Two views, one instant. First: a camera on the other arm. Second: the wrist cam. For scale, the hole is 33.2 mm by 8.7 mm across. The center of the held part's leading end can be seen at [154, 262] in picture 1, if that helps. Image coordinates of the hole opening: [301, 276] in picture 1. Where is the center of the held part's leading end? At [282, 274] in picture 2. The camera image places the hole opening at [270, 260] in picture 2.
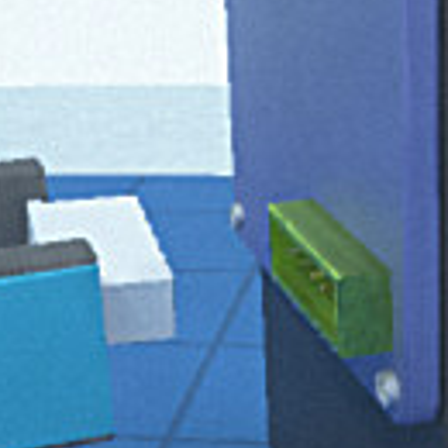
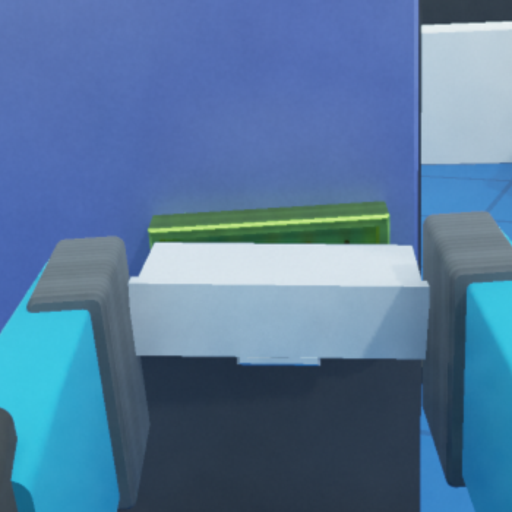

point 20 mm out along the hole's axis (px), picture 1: [168, 293]
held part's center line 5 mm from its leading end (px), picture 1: [120, 265]
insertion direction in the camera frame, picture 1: [0.97, -0.12, 0.19]
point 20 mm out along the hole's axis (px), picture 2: [270, 310]
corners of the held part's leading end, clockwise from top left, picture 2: [155, 242], [411, 244], [407, 306], [158, 303]
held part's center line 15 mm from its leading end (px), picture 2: [279, 317]
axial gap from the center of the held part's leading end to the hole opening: 22.0 mm
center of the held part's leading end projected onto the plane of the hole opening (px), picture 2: [281, 223]
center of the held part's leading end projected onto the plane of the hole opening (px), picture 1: [304, 243]
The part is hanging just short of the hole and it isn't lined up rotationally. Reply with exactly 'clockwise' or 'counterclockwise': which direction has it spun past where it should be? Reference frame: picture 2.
clockwise
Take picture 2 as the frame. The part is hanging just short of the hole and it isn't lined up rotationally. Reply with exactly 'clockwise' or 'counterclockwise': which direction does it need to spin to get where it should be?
counterclockwise
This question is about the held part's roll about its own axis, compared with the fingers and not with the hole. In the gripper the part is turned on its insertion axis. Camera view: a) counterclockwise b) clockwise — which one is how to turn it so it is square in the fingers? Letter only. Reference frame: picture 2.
a
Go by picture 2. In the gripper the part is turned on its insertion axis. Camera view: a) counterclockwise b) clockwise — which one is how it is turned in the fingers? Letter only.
b
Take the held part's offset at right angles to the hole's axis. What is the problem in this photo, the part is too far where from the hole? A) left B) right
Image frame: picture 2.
B
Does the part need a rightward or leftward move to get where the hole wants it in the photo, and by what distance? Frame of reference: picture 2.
Leftward, 1.7 mm
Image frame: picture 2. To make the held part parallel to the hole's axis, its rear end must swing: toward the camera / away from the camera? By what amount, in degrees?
away, 1°
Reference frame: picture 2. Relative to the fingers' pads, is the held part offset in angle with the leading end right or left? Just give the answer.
right
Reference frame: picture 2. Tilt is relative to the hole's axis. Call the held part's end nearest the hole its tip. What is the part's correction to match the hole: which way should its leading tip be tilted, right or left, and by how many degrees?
Left, 2 degrees
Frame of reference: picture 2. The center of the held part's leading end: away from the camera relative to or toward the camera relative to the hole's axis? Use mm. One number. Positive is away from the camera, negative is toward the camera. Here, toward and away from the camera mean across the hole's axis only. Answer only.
-5.8
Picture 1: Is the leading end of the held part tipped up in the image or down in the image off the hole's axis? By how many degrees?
down, 2°
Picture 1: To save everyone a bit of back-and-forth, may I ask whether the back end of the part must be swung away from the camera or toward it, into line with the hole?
Toward
